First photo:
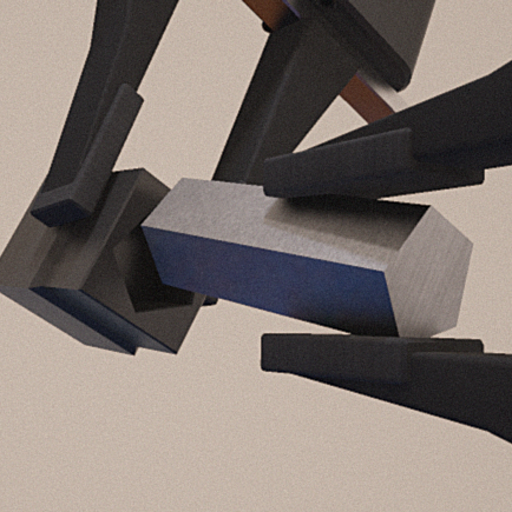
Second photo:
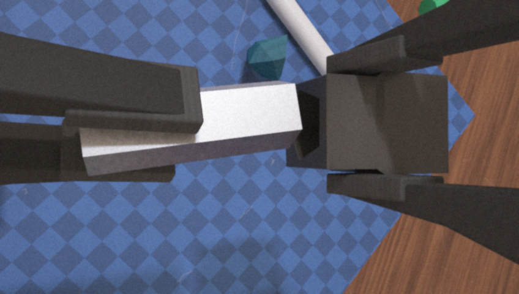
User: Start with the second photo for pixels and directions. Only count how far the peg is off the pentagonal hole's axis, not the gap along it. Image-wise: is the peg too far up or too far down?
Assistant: Too far up

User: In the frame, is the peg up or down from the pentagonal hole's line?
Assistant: It's up from the line in the frame.

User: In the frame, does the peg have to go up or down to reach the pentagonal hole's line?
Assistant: It has to go down in the frame.

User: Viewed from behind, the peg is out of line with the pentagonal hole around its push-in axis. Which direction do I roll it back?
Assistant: Clockwise

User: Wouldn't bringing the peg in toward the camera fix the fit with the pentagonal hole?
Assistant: No

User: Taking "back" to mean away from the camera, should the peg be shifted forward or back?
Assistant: back

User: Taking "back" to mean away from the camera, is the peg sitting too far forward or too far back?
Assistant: too far forward

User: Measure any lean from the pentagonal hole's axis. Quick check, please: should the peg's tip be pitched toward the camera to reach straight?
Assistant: No

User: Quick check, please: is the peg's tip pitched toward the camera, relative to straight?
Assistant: Yes

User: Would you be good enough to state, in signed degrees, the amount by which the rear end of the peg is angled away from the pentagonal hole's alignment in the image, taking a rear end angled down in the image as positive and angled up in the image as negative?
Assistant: +8°

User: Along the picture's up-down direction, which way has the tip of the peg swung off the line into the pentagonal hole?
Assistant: Upward
